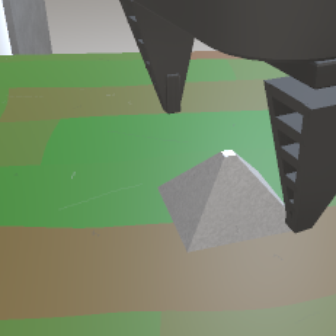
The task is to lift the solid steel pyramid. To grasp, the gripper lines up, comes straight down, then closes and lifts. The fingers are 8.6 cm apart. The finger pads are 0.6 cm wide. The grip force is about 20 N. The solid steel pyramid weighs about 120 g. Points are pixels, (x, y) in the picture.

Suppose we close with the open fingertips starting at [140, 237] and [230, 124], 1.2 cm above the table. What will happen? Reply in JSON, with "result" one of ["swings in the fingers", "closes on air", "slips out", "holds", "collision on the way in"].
{"result": "slips out"}
